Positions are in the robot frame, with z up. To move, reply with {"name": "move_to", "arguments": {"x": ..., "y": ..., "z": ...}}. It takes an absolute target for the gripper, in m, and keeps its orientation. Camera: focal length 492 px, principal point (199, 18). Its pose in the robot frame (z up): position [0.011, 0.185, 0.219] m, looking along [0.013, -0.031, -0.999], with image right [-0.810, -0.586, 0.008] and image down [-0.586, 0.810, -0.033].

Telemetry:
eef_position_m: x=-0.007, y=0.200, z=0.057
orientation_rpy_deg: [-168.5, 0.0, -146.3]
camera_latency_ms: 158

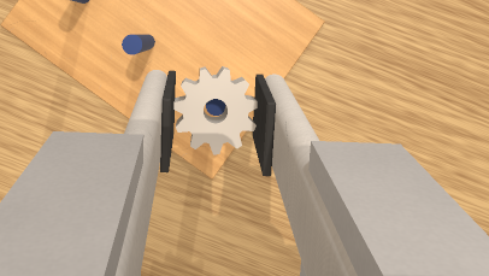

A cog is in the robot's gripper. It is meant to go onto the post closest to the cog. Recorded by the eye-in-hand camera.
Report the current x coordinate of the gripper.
-0.007
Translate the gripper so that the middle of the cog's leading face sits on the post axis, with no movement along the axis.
{"name": "move_to", "arguments": {"x": -0.008, "y": 0.200, "z": 0.057}}
